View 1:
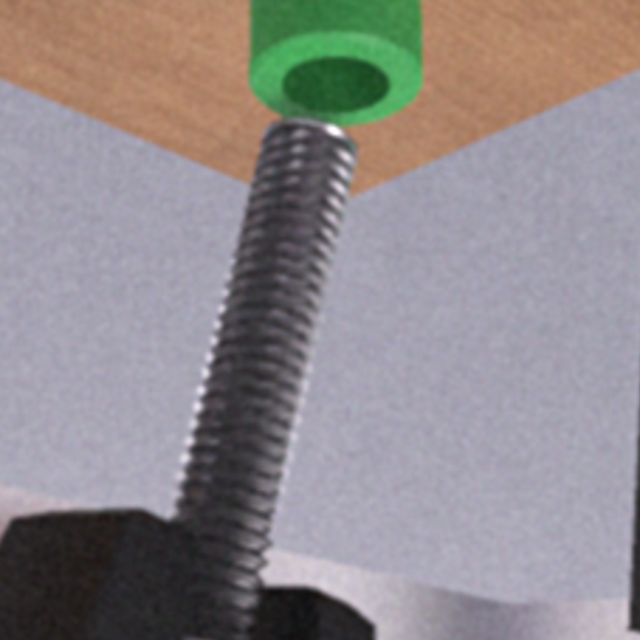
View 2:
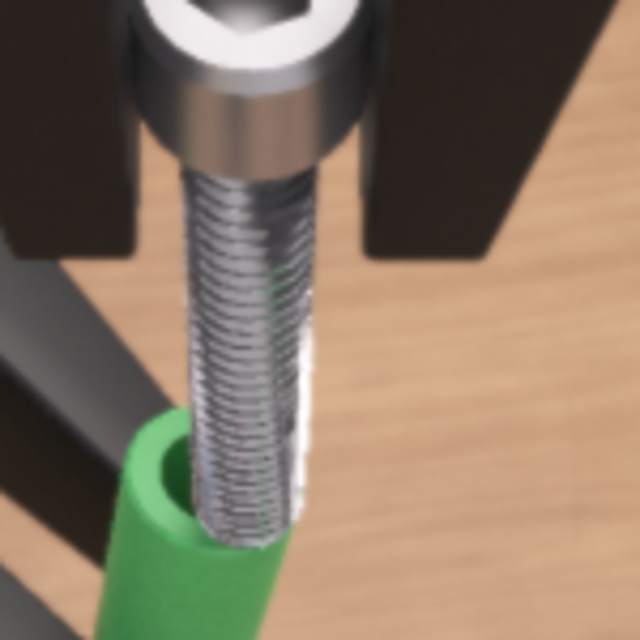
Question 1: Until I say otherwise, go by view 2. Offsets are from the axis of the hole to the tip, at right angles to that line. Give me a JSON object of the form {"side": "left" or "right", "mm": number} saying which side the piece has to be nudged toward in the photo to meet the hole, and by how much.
{"side": "left", "mm": 2.8}
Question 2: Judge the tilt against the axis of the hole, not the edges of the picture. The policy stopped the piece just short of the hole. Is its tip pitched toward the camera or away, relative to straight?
Its tip is pitched away from the camera.
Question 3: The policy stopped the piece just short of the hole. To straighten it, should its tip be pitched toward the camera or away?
Its tip should be pitched toward the camera.
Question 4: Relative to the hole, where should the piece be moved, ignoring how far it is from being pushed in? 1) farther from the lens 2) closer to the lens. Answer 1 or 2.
1
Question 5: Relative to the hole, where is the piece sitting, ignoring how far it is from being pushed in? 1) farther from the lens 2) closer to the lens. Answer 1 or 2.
2
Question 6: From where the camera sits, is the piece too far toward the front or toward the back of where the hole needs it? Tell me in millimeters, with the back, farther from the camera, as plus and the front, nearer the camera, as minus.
-3.6 mm
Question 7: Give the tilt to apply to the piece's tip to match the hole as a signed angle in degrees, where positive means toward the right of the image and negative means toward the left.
-8°
